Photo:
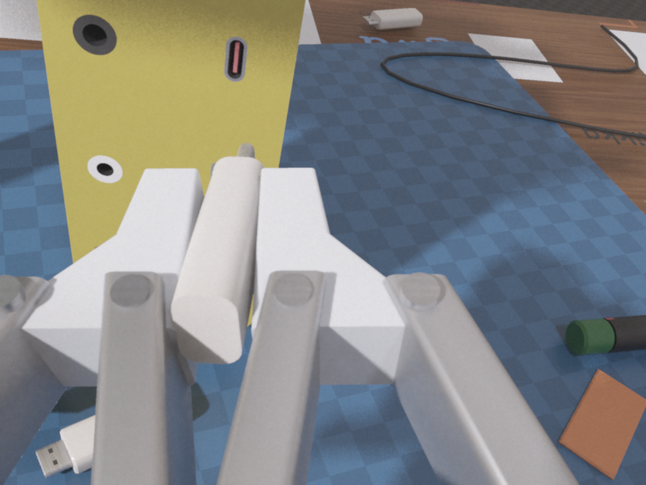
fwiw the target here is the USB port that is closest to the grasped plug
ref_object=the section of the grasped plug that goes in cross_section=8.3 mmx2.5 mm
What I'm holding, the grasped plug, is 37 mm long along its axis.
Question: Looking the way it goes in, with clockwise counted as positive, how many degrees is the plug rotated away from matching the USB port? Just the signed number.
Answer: -10
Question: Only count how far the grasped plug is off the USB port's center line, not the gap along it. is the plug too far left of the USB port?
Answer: no
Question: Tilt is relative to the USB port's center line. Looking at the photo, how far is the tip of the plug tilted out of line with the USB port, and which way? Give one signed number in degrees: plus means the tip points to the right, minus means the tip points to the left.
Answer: 2°
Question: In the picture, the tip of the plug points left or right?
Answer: right
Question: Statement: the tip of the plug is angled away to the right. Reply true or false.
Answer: true
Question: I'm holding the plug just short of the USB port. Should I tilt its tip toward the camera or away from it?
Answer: Toward the camera.
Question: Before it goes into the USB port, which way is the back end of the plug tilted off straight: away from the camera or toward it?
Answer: The back end is tilted 5° toward the camera.
